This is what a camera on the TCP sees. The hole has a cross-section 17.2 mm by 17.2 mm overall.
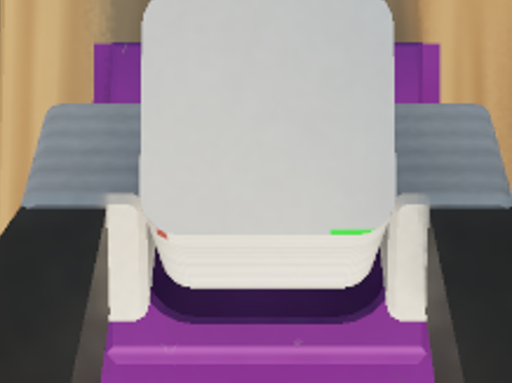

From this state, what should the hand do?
It's lined up and straight, so guide it straight in.
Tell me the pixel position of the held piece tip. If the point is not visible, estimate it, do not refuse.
(267, 182)
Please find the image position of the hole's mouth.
(266, 194)
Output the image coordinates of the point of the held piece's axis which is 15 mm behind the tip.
(267, 140)
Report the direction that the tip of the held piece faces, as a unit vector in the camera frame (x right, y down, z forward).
[0.00, 0.20, 0.98]
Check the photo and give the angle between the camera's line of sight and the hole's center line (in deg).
9
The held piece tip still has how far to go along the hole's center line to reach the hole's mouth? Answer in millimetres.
Can't tell exactly from nearly end-on: probably 0 to 14 mm. A side view would help.
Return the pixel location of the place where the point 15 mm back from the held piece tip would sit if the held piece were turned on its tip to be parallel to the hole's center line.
(267, 141)
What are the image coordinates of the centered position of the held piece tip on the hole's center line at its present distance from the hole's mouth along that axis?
(266, 175)
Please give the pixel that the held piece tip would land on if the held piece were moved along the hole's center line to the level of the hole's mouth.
(267, 201)
